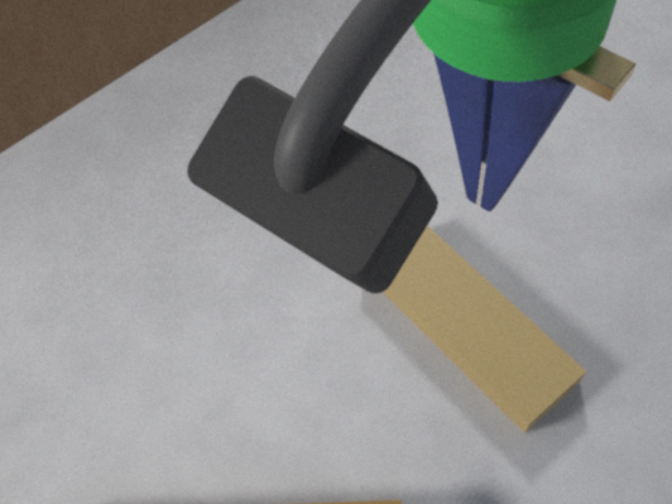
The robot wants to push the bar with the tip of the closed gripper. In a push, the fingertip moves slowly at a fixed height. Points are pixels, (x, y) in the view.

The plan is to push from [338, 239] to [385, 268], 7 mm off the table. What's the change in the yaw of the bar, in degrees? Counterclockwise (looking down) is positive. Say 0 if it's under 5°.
0
